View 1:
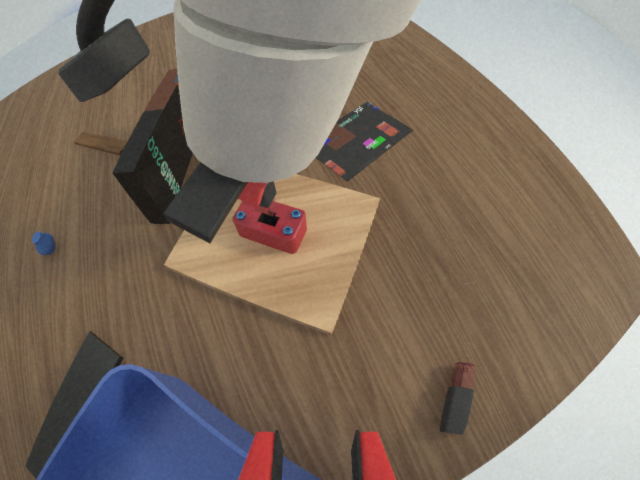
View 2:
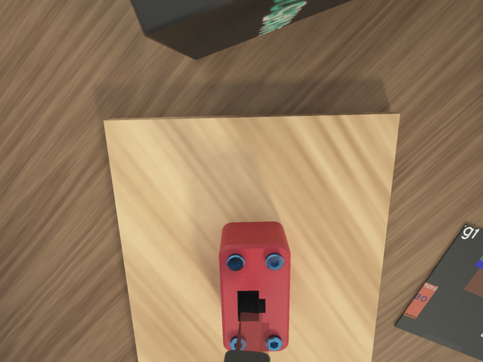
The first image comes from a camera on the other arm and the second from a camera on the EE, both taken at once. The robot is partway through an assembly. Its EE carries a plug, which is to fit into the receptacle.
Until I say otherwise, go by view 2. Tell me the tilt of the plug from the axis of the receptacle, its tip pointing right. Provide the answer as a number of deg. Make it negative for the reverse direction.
6
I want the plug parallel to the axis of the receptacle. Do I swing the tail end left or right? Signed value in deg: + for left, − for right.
-6
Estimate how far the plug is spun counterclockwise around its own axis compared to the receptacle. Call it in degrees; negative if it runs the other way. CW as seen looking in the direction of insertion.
-1
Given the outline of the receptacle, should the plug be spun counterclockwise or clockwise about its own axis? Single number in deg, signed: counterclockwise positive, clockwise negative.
1
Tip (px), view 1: (266, 209)
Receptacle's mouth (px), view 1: (268, 219)
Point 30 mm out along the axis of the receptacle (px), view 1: (260, 189)
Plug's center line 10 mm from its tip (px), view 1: (263, 200)
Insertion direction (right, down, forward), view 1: [0.02, 0.48, 0.88]
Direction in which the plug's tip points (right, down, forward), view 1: [0.02, 0.38, 0.92]
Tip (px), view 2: (251, 327)
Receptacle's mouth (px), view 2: (248, 306)
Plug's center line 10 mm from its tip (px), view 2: (248, 353)
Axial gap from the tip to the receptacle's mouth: 10 mm
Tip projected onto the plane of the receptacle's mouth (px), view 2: (250, 306)
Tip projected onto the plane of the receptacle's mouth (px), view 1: (268, 218)
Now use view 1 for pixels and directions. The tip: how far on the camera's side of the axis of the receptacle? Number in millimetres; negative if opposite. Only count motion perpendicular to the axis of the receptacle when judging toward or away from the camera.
-1
